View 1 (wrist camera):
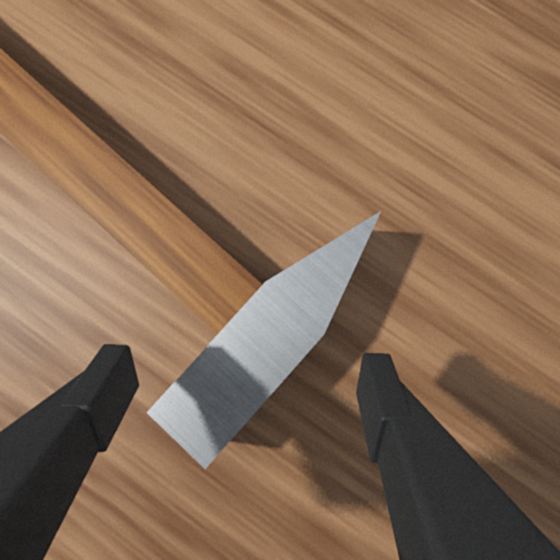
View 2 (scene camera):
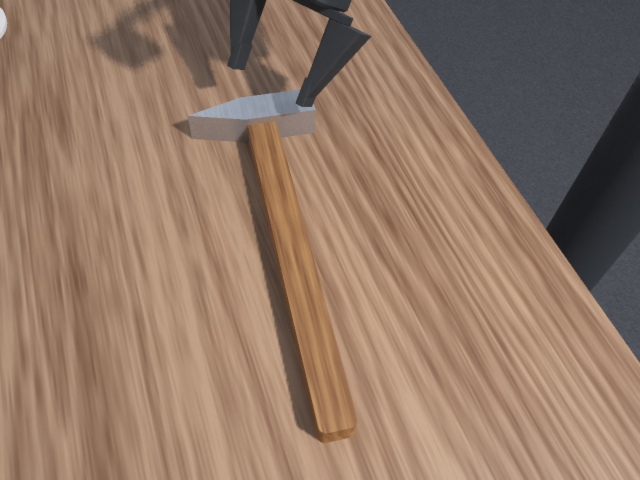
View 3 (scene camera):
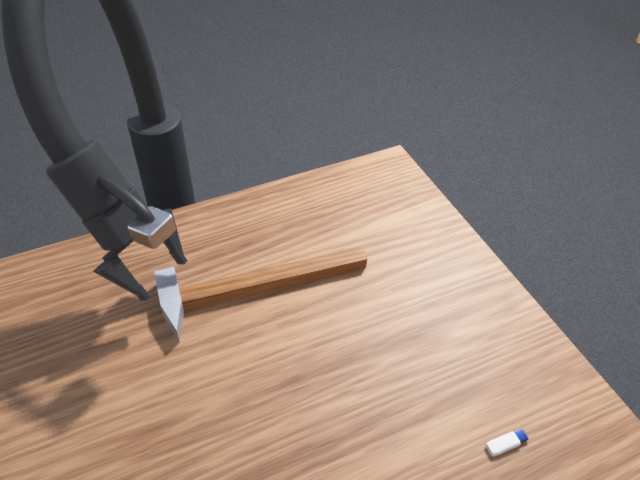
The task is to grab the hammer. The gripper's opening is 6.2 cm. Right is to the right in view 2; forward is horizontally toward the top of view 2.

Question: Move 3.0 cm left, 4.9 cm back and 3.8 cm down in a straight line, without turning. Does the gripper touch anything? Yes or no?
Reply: Yes
